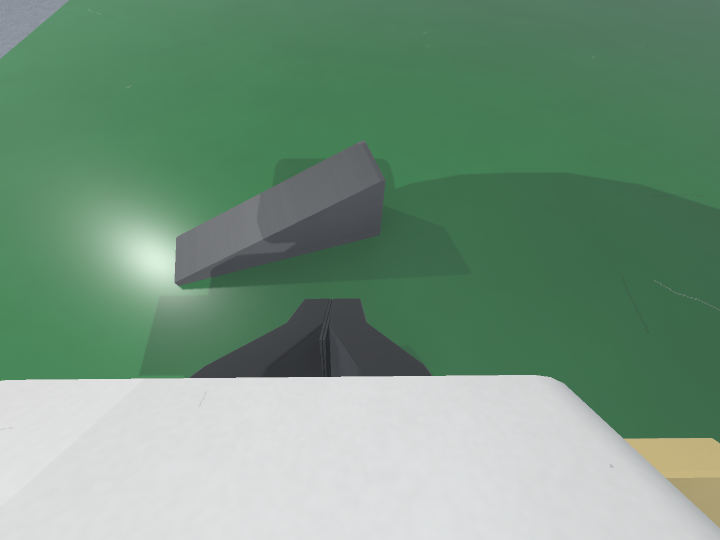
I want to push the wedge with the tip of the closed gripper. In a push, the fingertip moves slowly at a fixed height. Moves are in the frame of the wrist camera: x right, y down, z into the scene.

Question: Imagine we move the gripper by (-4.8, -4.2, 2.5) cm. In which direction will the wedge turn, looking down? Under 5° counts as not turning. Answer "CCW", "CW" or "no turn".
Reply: CW

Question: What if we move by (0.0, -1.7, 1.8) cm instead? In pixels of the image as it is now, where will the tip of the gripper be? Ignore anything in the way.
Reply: (337, 278)

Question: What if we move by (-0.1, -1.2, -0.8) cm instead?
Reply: (328, 294)

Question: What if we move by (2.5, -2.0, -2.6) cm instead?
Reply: (413, 272)
